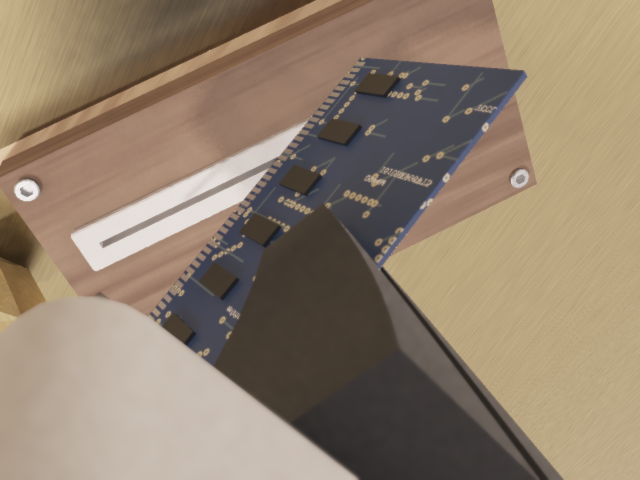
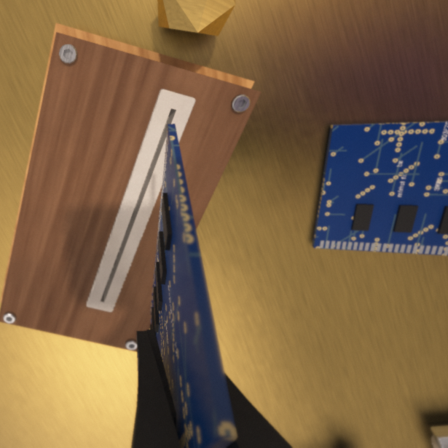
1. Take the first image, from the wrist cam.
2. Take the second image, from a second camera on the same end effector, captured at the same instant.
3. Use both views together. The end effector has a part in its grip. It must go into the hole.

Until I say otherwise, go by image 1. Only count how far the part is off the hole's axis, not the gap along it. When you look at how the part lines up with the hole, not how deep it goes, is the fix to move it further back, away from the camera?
Yes

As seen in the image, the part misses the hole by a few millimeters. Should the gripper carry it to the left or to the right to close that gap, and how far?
To the right, 7 mm

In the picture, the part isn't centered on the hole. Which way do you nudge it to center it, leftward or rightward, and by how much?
Rightward, 7 mm

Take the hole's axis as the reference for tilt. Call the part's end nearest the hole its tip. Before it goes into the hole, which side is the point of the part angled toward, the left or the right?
It's angled toward the left.

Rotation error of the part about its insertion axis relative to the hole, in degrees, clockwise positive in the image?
-18

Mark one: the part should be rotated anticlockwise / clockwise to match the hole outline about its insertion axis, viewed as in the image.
clockwise

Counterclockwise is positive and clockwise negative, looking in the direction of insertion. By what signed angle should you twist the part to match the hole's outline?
-18°

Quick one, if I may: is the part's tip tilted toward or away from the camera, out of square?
Away
